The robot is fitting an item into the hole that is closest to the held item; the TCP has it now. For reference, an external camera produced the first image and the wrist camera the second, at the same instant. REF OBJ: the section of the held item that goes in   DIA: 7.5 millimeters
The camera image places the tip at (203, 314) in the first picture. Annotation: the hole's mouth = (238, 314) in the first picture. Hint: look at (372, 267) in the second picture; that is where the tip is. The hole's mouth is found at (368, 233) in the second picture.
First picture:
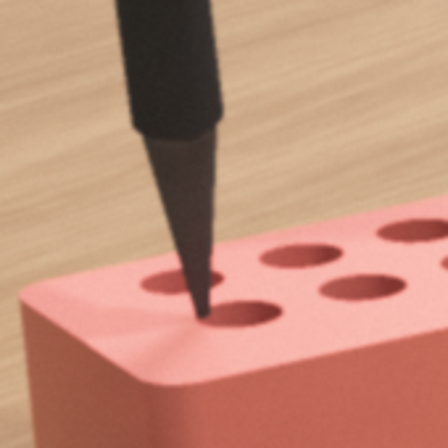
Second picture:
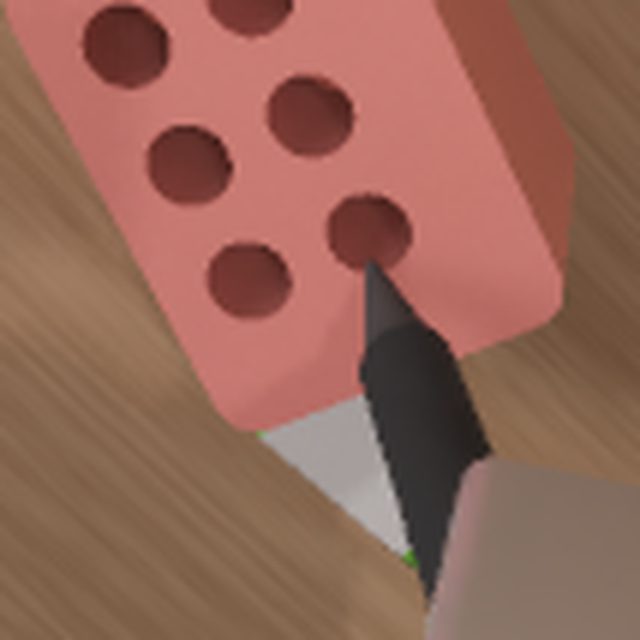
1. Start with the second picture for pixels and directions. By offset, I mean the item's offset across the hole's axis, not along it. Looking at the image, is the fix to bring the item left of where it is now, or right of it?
The fix is to bring it left.
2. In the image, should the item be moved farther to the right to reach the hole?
No
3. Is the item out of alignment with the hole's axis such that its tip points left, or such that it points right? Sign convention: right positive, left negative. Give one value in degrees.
-15
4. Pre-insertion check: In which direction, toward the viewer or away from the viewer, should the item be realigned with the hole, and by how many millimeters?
Toward the viewer, 3.3 mm
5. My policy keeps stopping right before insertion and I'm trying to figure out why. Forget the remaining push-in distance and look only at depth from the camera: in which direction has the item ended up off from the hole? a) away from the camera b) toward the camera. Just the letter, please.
a
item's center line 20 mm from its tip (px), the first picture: (181, 145)
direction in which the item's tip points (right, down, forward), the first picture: [0.23, 0.83, 0.51]
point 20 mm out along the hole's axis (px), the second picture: (343, 311)
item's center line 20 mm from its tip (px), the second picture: (401, 352)
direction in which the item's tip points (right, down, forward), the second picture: [-0.22, -0.37, 0.90]
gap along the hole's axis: 0.0003 m
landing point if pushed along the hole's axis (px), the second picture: (372, 265)
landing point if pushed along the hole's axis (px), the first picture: (203, 317)
